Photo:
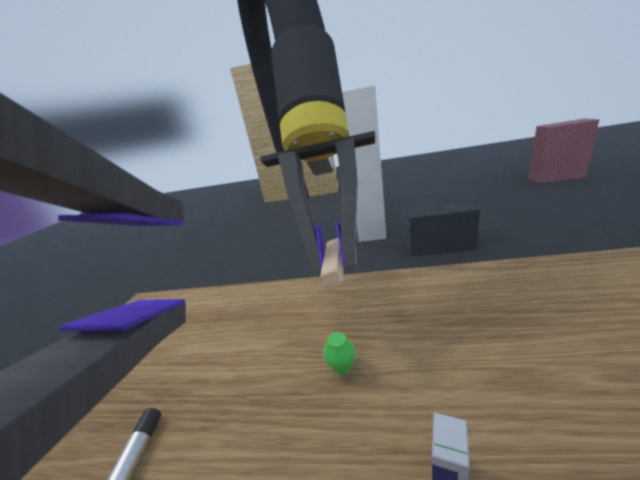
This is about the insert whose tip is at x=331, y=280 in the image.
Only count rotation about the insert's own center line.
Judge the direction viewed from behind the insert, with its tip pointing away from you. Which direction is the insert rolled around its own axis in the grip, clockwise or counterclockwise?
clockwise
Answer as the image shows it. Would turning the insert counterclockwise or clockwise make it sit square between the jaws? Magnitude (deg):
12 degrees clockwise
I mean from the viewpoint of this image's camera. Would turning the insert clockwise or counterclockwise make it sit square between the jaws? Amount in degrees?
12 degrees clockwise
